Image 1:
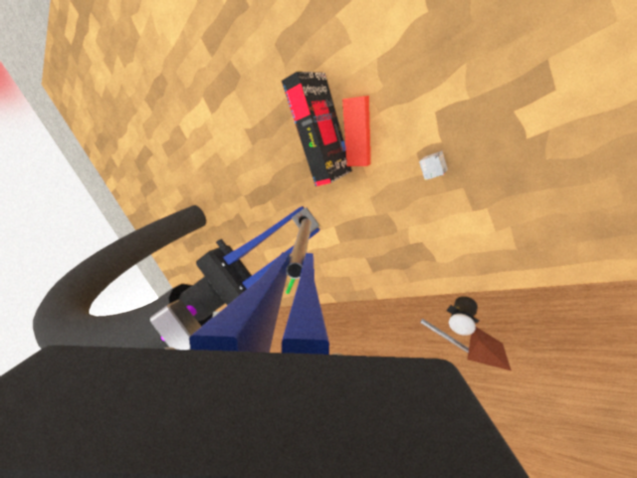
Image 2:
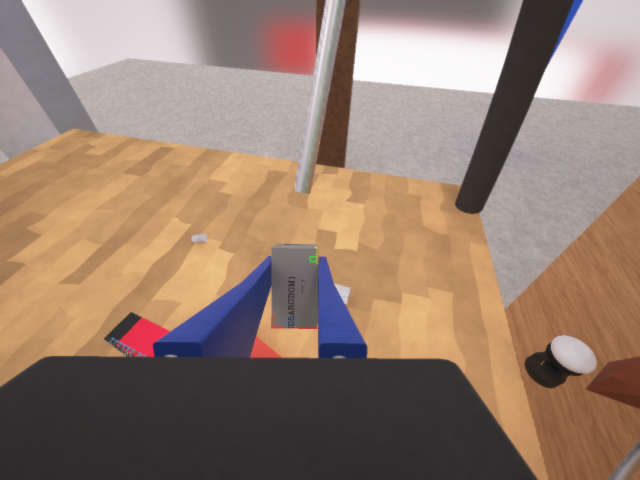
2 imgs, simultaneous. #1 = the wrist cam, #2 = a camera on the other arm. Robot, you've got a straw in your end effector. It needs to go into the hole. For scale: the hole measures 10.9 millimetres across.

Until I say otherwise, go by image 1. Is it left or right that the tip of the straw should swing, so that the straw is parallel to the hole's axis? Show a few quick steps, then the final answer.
Tip at [306, 223]
50 mm back along its center line: [303, 237]
If it were straight, that would be at [306, 220]
The difference has a component of 3.3 px left
At about 1.25 px/mm, that's 3.3 / 1.25 = 2.6 mm
Its back end leans asin(2.6 / 50) = 3° that way, so its tip points right
=> left
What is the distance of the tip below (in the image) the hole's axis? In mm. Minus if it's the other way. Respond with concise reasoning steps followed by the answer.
Tip at [306, 223], hole at [303, 220]
Gap along the axis ≈ 30.4 mm
Pushed straight in, it lands at [306, 224]
Its miss has a component of 4.2 px toward the bottom of the picture
Scale that way ≈ 0.91 px/mm
Offset = 4.2 / 0.91 = 4.6 mm
=> 4.6
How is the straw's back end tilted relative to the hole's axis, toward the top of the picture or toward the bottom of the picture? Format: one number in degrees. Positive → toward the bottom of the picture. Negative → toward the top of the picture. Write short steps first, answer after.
Tip at [306, 223]
50 mm back along its center line: [303, 237]
If it were straight, that would be at [306, 220]
The difference has a component of 16.1 px toward the bottom of the picture
At about 1.25 px/mm, that's 16.1 / 1.25 = 12.9 mm
Its back end leans asin(12.9 / 50) = 15° that way, so its tip points toward the top of the picture
=> 15
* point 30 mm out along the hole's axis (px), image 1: [303, 218]
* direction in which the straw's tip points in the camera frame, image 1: [0.01, -0.27, 0.96]
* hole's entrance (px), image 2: [292, 244]
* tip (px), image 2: [302, 192]
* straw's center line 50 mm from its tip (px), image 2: [318, 99]
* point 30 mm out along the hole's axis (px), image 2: [292, 192]
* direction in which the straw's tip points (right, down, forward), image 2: [-0.19, 0.96, 0.22]
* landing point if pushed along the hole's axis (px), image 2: [301, 244]
